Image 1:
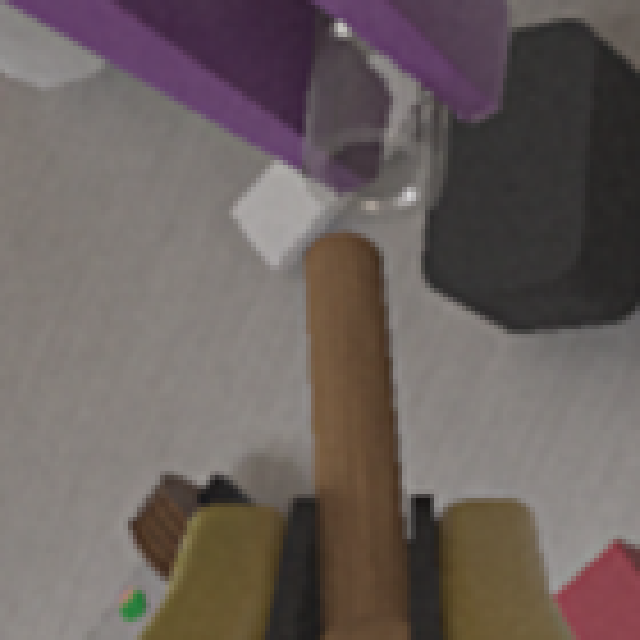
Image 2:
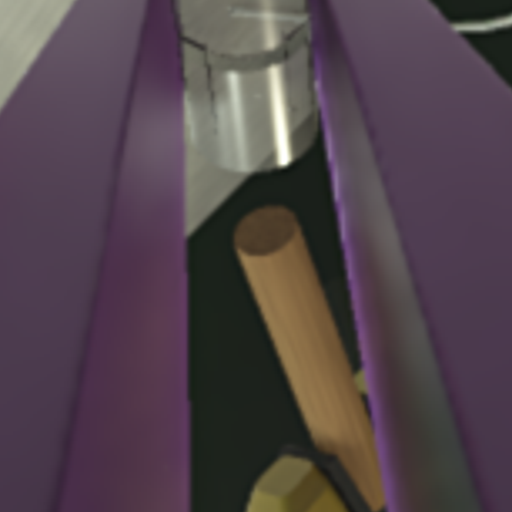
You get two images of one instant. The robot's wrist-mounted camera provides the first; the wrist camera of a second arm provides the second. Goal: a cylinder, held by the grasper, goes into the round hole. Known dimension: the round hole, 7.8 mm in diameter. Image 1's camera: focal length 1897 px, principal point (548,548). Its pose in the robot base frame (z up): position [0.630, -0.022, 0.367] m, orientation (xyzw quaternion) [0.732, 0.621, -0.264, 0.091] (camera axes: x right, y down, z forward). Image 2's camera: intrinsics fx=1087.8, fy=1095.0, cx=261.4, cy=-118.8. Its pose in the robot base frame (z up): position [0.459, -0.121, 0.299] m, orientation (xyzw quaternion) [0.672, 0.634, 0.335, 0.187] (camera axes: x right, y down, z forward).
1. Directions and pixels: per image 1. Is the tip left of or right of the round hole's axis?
left
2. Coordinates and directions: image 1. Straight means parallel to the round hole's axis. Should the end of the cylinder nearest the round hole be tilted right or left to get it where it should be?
right
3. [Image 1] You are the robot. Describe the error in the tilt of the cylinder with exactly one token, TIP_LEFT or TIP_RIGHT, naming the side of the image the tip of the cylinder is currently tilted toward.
TIP_LEFT
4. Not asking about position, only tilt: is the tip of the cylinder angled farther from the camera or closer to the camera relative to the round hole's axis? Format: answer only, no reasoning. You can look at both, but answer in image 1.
farther
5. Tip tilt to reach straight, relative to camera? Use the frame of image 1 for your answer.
11° toward the camera.
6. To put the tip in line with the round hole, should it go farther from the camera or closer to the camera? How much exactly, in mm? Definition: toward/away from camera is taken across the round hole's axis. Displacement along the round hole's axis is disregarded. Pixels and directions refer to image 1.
2 mm farther
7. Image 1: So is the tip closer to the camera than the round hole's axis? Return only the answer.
yes
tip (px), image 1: (344,262)
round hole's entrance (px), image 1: (373,176)
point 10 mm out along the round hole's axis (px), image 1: (367,264)
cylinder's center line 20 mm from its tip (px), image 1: (355,430)
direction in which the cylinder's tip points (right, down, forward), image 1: [-0.11, -0.75, 0.65]
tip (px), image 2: (265,230)
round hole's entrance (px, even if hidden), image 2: (254,126)
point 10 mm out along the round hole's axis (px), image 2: (263,201)
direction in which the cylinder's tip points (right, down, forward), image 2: [-0.28, -0.86, -0.42]
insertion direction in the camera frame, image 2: [-0.08, -0.88, -0.48]
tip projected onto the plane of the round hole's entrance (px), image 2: (255,144)
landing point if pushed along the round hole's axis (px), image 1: (352,161)
